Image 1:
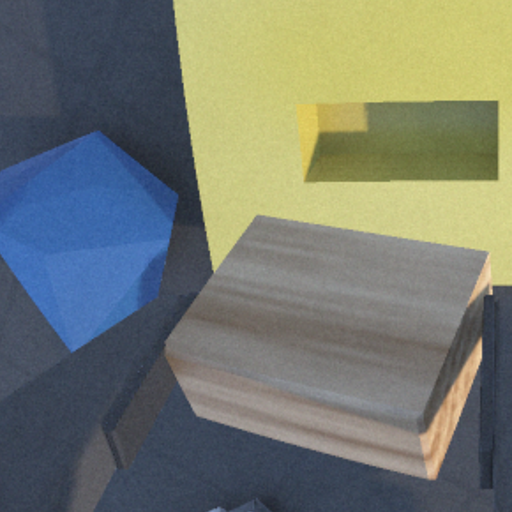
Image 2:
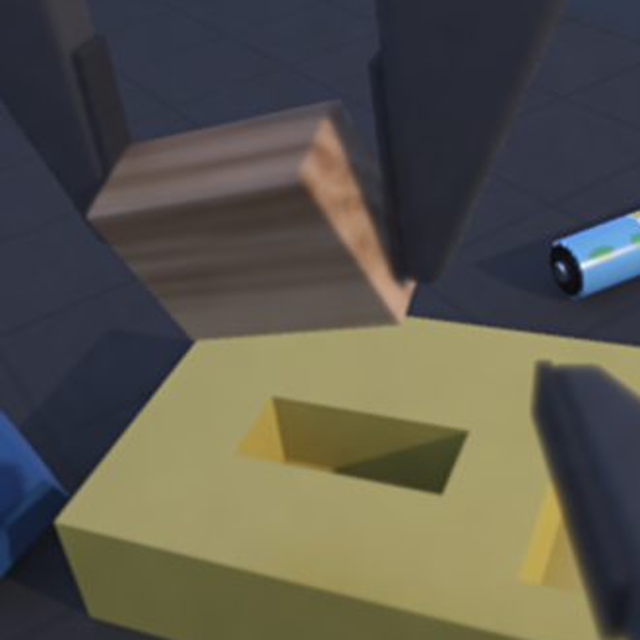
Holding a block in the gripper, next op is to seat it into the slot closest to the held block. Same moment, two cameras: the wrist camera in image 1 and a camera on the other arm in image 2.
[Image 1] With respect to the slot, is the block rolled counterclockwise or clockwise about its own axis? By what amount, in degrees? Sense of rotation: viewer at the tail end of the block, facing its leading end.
0°
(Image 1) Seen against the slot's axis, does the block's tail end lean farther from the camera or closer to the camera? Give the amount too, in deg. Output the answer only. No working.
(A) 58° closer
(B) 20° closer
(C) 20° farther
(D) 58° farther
C
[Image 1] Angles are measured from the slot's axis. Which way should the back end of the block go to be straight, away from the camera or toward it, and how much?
Toward the camera, 20 degrees.
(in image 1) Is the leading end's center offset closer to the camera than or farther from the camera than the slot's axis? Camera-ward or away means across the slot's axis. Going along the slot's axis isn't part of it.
farther
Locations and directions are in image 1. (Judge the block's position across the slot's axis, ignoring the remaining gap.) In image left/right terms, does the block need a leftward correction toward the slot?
Yes
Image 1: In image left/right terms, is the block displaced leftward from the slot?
No
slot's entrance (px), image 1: [397, 142]
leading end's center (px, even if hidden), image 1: [375, 266]
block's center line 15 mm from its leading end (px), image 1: [319, 367]
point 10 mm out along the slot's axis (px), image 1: [388, 167]
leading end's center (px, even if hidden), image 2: [308, 297]
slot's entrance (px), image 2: [350, 442]
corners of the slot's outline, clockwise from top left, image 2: [271, 396], [469, 430], [442, 495], [233, 453]
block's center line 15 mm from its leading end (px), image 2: [239, 204]
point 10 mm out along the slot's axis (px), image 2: [341, 382]
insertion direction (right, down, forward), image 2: [0.14, 0.83, 0.54]
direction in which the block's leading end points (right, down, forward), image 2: [0.47, 0.65, 0.59]
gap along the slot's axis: 2.65 cm
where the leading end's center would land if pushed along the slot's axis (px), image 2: [337, 471]
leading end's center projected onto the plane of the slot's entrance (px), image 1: [401, 177]
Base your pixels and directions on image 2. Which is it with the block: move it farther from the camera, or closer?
Move it farther from the camera, 4.9 mm.
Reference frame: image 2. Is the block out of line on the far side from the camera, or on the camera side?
On the camera side, 4.9 mm.
